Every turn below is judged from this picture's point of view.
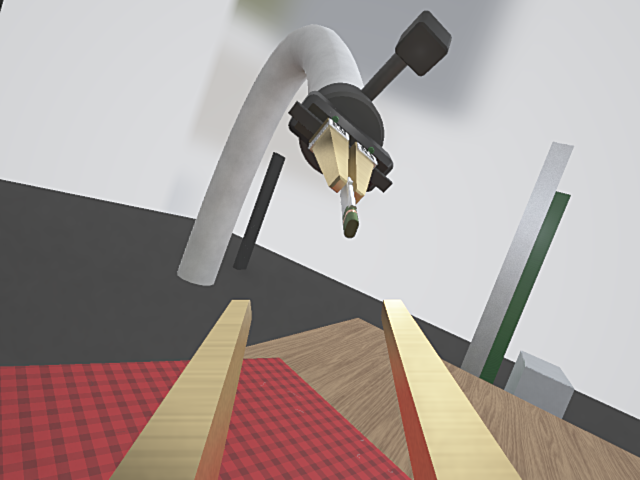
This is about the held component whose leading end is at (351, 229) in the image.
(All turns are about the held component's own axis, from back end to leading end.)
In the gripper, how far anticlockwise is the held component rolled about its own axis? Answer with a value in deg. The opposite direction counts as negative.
24
